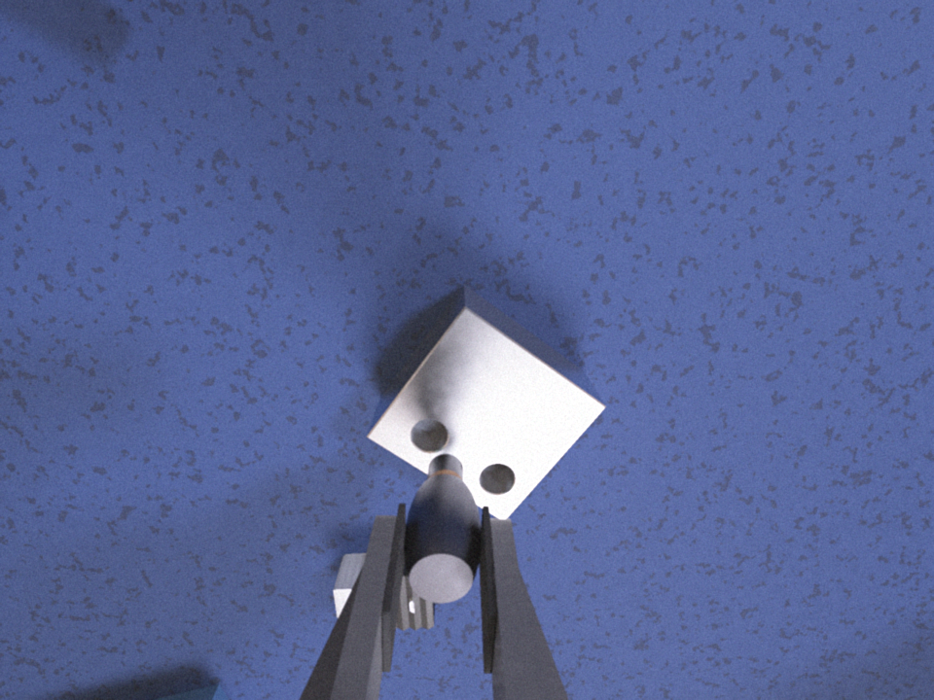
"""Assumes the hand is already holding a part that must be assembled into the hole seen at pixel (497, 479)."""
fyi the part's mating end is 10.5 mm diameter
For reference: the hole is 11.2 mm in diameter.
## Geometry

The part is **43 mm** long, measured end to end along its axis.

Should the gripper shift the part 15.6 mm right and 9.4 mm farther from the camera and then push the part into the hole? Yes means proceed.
No. Swing the part's rear end 3° closer to the camera, pivoting on its tip. Then make that move, and slide it straight in.
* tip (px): (445, 467)
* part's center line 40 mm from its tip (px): (441, 568)
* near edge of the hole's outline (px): (496, 464)
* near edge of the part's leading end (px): (444, 453)
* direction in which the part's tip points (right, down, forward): [-0.03, -0.37, 0.93]
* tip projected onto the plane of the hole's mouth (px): (446, 455)
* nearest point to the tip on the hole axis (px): (499, 492)
